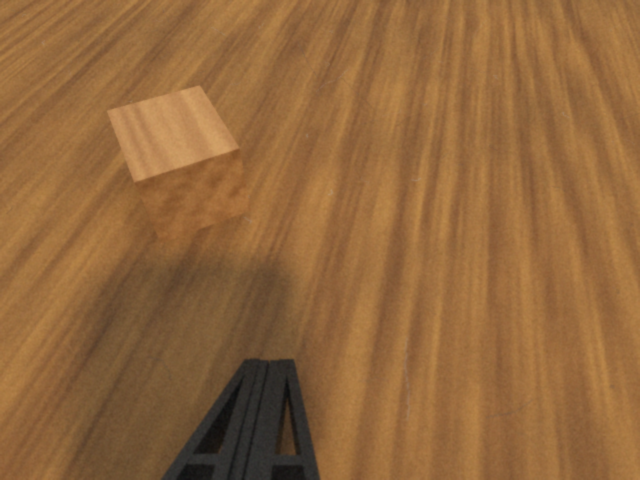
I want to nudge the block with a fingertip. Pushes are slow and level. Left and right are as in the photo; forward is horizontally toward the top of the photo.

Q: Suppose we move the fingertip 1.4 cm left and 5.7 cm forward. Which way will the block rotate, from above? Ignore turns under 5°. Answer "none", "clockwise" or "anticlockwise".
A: anticlockwise
